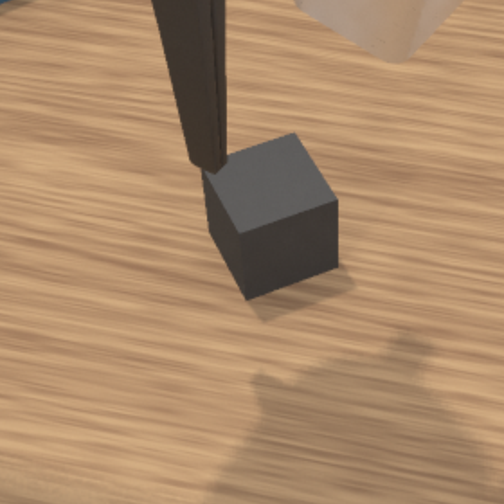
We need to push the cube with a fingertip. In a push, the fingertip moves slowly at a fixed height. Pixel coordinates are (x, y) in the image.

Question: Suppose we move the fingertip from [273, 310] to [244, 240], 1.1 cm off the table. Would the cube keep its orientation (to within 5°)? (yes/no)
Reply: no
